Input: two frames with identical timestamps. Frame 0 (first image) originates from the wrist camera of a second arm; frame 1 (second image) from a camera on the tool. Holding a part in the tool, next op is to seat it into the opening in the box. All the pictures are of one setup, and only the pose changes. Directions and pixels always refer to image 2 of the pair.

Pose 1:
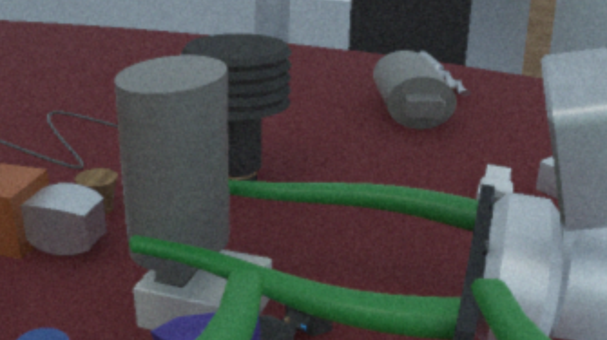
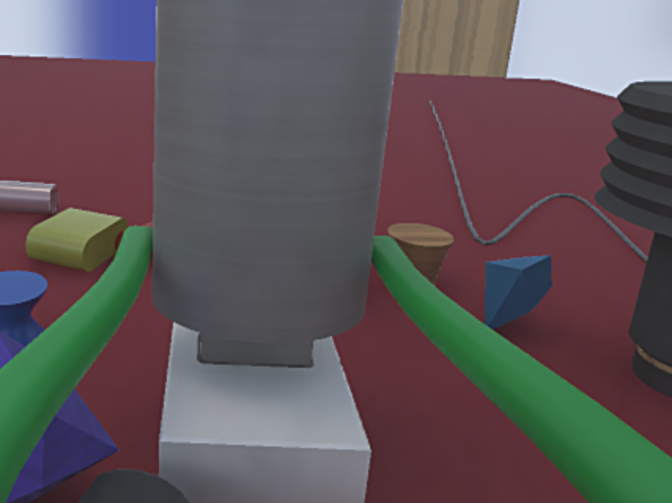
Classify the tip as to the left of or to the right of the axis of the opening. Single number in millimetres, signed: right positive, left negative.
0
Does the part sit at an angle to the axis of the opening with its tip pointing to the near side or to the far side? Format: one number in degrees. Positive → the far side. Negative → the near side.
0
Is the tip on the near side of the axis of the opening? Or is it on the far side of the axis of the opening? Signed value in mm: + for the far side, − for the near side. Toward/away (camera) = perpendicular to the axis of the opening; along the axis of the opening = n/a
0
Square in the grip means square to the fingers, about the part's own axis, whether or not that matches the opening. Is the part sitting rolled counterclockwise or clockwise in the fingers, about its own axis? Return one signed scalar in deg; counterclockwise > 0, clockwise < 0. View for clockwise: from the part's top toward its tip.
0
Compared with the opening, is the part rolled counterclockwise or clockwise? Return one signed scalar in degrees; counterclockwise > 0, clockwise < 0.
0

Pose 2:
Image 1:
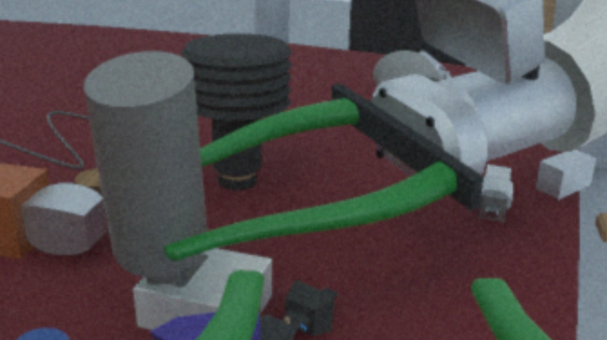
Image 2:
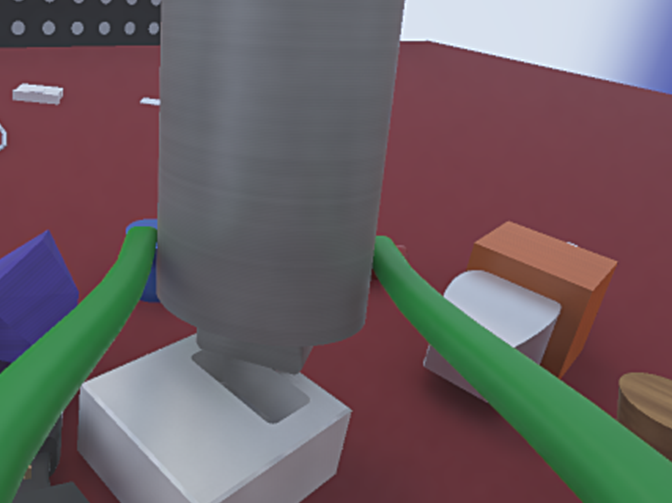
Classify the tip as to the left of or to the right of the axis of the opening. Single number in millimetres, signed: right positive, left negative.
0
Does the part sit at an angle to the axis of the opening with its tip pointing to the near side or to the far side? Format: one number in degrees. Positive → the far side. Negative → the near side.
-4
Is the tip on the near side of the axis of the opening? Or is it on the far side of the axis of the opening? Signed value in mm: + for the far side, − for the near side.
7
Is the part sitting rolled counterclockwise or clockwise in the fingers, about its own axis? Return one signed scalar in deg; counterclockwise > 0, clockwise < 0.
-23
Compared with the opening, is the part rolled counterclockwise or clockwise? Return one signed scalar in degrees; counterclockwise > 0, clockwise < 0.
24

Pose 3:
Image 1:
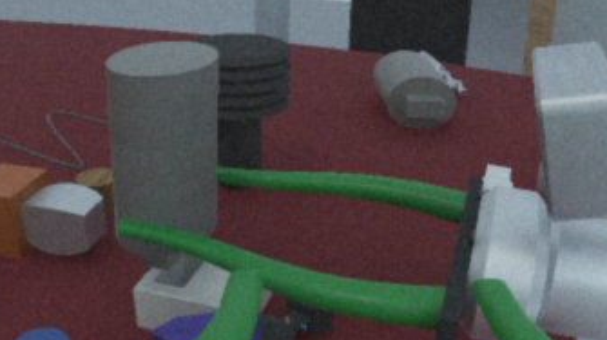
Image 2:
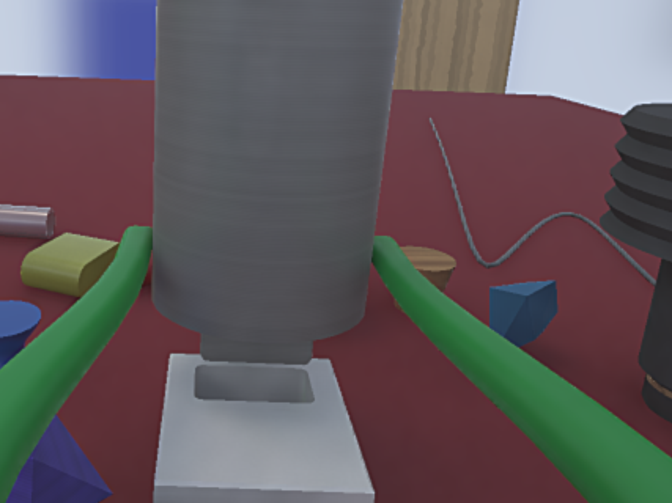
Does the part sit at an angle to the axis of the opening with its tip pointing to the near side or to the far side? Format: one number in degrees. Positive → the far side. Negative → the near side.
1
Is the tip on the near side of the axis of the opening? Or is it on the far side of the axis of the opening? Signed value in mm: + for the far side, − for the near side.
6
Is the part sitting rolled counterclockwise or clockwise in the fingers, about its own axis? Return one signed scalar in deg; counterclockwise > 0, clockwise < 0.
0
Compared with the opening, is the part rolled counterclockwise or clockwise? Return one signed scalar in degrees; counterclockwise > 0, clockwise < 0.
0

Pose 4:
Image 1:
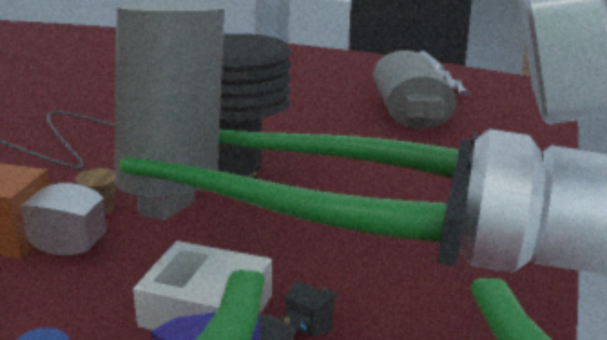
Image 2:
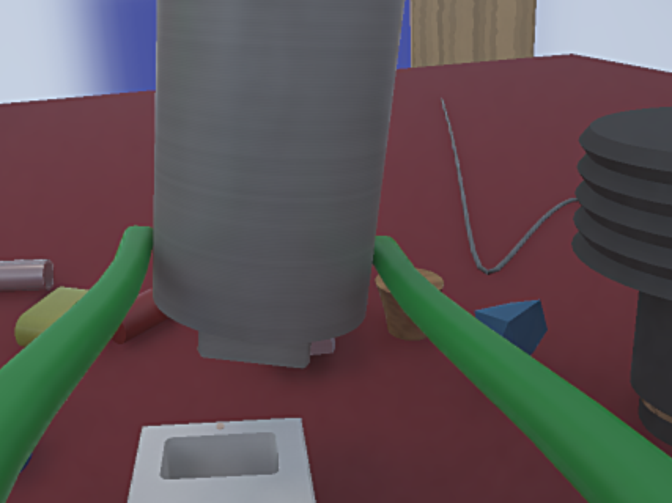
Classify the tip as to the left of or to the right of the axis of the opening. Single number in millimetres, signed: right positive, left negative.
10
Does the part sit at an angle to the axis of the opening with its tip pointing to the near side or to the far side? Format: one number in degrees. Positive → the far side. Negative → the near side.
1
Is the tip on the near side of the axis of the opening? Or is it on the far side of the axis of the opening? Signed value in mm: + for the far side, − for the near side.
10
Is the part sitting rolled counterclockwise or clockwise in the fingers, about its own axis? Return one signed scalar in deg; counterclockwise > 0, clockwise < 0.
-7
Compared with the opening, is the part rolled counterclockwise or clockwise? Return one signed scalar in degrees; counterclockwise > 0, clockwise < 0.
-6

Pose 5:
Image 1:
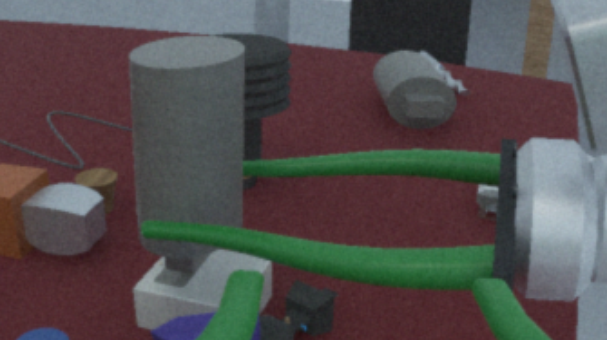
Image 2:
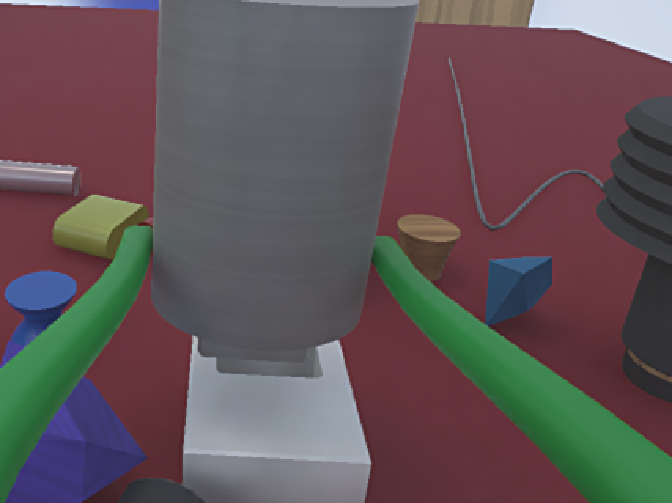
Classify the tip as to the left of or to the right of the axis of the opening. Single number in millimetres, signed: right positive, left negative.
-4
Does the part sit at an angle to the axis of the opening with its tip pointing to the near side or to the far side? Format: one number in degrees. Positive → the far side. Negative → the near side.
0
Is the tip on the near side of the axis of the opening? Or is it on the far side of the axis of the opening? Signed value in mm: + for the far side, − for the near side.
-8
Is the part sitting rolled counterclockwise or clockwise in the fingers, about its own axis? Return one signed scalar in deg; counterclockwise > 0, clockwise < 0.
0
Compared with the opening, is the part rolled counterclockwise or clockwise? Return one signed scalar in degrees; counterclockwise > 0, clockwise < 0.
1
